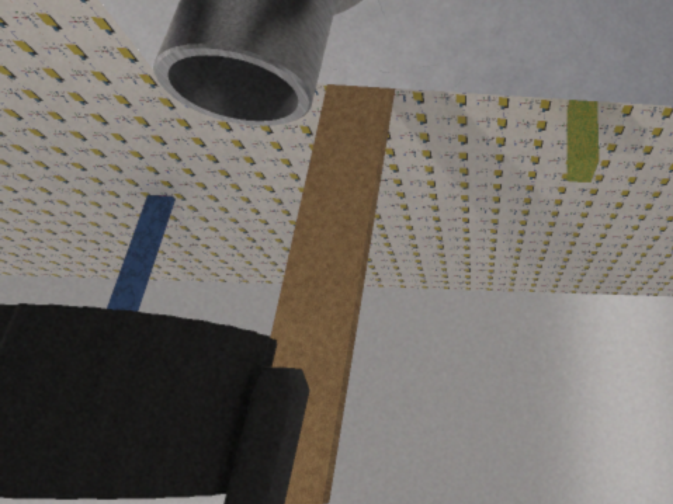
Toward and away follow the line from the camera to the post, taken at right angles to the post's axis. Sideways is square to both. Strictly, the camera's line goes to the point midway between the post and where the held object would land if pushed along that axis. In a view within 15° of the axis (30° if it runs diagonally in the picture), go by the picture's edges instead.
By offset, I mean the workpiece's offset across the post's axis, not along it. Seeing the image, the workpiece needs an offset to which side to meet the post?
The right
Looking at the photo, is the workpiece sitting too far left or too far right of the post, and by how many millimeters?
Too far left, 1 mm
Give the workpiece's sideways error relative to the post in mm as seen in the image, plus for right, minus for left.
-1 mm
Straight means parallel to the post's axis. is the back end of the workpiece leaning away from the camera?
yes
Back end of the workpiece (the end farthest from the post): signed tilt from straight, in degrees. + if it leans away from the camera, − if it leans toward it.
4°
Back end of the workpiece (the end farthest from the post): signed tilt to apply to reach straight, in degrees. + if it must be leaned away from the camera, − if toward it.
-4°
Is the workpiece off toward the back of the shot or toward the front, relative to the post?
Toward the front
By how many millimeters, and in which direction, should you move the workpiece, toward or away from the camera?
1 mm away from the camera
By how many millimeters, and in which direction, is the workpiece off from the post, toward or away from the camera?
1 mm toward the camera
